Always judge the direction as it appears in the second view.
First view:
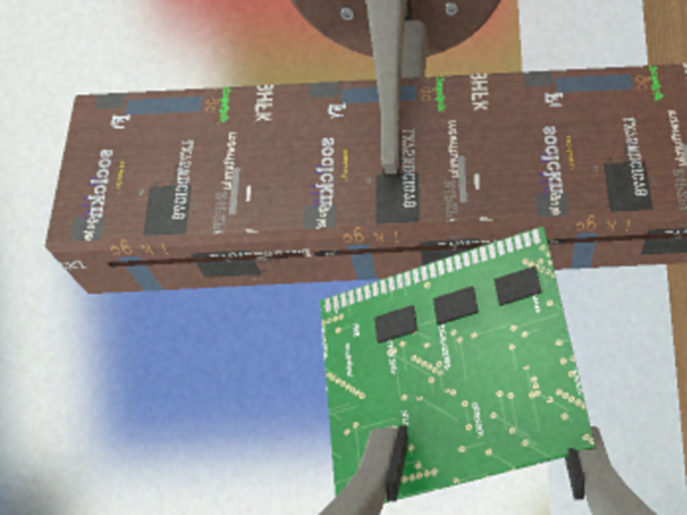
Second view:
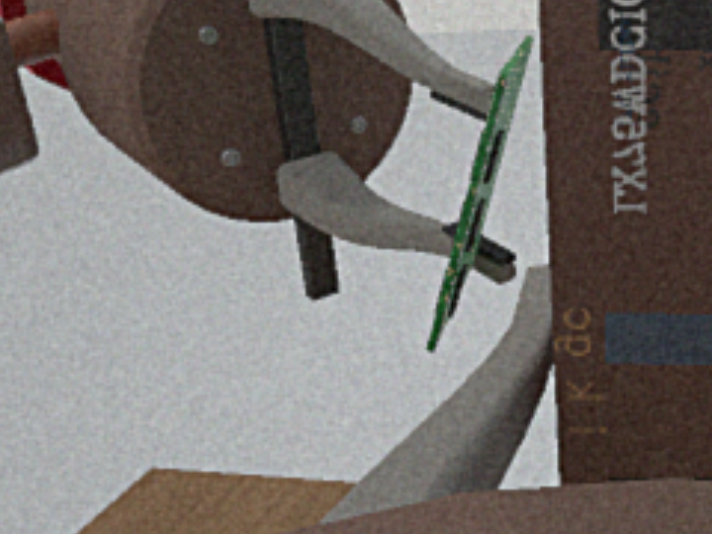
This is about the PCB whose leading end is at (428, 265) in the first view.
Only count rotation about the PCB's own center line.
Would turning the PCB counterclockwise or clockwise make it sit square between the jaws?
counterclockwise

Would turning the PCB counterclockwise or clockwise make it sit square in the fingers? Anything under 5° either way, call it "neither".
counterclockwise
